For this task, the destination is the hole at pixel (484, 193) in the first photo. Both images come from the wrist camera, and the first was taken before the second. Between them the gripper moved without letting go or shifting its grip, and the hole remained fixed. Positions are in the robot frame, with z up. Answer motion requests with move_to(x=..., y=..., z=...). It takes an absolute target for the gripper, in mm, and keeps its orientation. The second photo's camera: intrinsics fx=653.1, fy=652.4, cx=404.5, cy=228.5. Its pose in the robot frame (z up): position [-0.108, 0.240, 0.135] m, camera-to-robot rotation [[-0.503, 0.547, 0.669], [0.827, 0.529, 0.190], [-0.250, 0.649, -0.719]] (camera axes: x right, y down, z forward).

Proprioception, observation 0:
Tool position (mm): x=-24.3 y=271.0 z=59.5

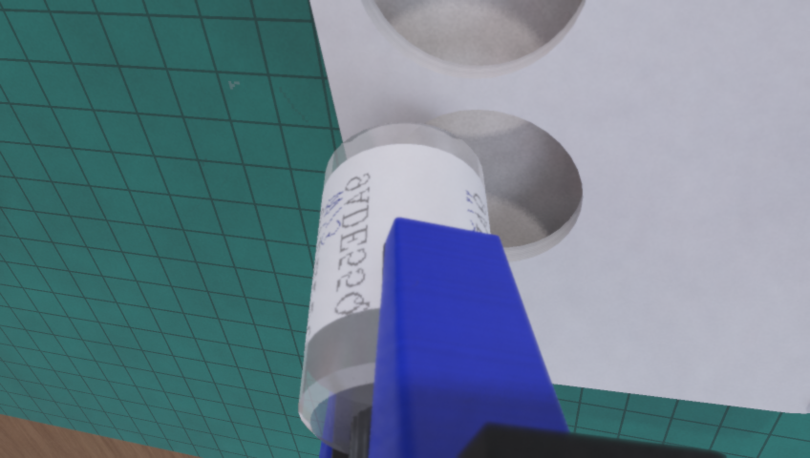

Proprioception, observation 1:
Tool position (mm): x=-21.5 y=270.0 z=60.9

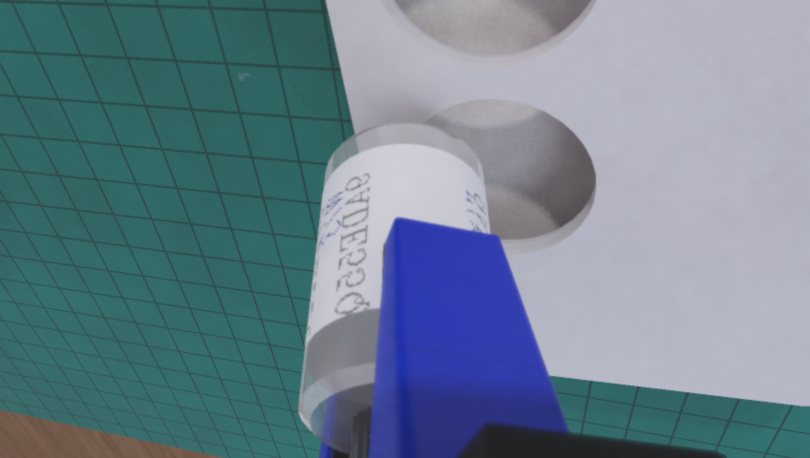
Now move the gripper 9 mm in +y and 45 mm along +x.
move_to(x=23.5, y=279.0, z=60.9)
